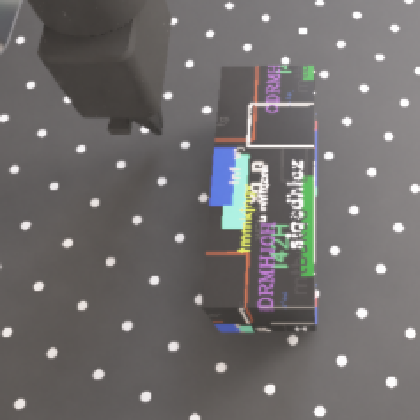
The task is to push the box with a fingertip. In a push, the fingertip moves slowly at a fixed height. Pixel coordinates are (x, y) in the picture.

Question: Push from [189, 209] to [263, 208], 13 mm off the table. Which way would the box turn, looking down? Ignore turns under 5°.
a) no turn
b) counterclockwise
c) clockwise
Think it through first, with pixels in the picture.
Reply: In the picture, it goes mostly right.
The center of mass is at [268, 196]. Projected to the push's height, it's at [270, 206].
The push's line passes through the center of mass.
Pushing right, through the center of mass, slides it with almost no turn.
Answer: a
